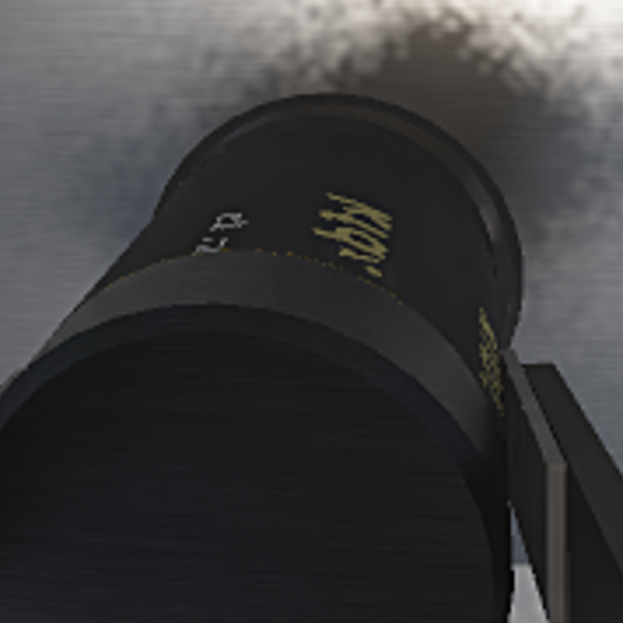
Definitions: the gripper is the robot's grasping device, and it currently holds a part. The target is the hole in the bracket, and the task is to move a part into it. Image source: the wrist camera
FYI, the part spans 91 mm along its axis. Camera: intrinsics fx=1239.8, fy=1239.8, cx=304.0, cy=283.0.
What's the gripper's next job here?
Move the part 1.6 mm away from the camera. Then slide it straight in.
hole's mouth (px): [331, 281]
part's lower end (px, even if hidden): [325, 279]
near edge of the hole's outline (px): [387, 115]
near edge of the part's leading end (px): [374, 133]
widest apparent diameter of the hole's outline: 356 px
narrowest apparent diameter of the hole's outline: 333 px
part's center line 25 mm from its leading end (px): [306, 335]
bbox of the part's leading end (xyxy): [172, 126, 483, 422]
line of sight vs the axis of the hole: 20°
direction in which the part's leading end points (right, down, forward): [0.13, -0.33, 0.94]
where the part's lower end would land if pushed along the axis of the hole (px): [328, 271]
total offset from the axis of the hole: 1.9 mm
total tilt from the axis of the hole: 0°
